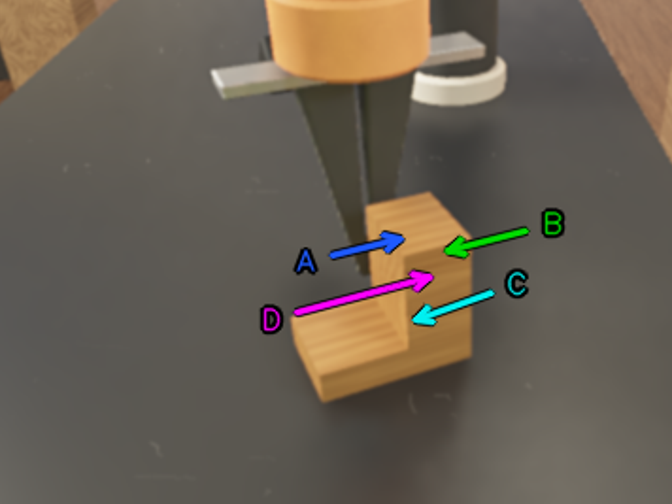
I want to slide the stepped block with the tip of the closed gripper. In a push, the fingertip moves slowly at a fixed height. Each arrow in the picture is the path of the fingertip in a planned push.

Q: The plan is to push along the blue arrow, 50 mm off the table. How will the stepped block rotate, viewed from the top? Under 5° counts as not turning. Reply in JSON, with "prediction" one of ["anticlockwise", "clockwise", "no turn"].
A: {"prediction": "clockwise"}

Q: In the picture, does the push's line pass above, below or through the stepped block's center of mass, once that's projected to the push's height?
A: Above it

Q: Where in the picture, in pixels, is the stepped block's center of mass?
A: [402, 298]

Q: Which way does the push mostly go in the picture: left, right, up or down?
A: right

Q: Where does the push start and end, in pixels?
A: From [332, 255] to [400, 239]
